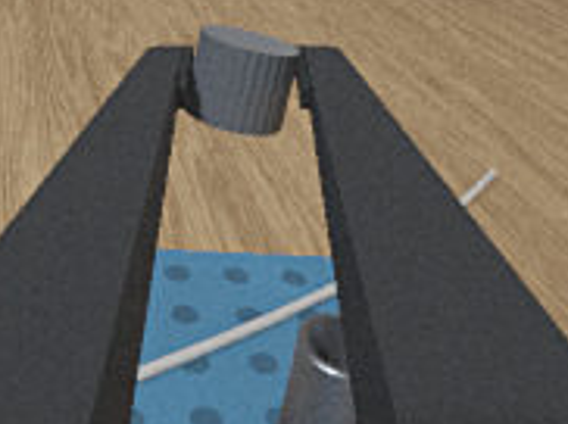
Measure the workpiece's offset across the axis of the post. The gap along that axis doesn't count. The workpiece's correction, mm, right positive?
21 mm
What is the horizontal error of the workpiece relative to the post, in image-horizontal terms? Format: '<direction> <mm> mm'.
left 21 mm
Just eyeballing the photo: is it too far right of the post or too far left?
It's too far left.
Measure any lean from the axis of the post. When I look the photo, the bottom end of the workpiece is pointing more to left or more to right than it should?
left
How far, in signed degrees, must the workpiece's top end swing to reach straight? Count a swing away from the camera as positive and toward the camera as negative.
-7°
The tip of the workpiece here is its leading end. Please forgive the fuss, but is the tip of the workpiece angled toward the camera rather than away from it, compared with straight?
Yes
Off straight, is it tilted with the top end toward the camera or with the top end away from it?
Top away
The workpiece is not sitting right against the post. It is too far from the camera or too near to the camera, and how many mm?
Too far from the camera, by 32 mm.
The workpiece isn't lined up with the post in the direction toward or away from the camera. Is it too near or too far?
Too far
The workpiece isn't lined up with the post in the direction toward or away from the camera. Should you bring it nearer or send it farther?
Nearer
